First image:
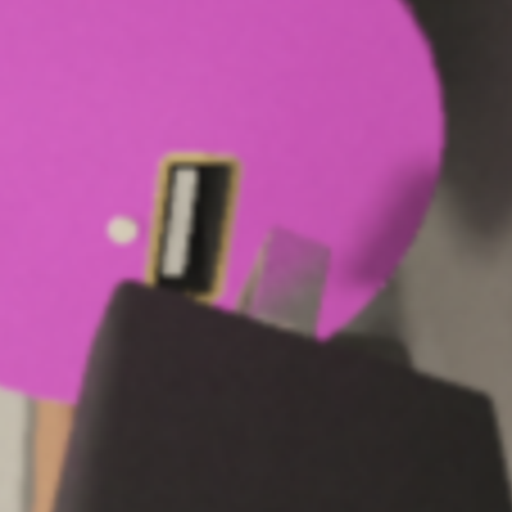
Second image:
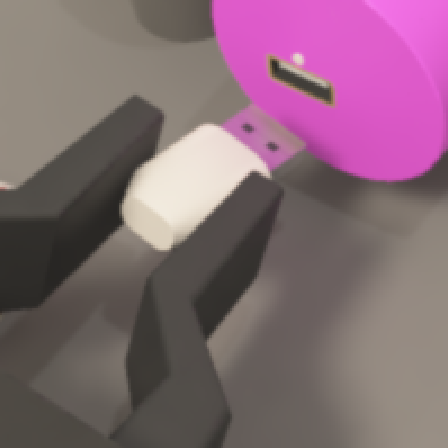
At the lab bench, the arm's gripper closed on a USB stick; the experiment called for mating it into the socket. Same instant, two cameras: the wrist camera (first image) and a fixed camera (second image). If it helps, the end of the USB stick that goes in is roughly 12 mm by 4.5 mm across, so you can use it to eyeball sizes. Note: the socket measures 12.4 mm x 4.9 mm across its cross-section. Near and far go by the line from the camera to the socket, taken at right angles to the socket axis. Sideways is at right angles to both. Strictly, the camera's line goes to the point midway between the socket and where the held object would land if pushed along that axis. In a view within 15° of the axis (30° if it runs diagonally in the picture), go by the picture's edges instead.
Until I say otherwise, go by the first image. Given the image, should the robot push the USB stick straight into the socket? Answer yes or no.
No. Swing the USB stick's rear end 16° to the right and 3° further from the camera, pivoting on its tip. Twist it 13° anticlockwise, as seen from its rear end. Move the USB stick 5 mm to the left and 1 mm nearer to the camera. Then push it straight in.
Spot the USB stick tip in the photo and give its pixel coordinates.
(273, 294)
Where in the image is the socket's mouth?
(192, 229)
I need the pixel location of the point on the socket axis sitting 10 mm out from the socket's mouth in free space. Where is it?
(206, 312)
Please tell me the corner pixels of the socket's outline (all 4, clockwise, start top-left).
(169, 160), (234, 162), (214, 295), (151, 294)
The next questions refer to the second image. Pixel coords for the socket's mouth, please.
(301, 80)
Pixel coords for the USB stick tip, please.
(277, 132)
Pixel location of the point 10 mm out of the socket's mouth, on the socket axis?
(267, 118)
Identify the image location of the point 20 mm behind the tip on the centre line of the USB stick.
(204, 183)
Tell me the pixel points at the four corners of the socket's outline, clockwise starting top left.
(269, 56), (331, 84), (332, 104), (271, 76)
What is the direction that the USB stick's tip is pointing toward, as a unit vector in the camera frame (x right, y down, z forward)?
[0.55, -0.52, 0.66]
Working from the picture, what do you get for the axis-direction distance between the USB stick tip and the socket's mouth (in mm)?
8
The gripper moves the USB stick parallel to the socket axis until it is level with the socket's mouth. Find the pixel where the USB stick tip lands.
(304, 101)
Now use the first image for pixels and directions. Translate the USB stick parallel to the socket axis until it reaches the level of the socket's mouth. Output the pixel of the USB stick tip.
(257, 228)
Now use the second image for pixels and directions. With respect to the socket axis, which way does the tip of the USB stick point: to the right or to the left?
right
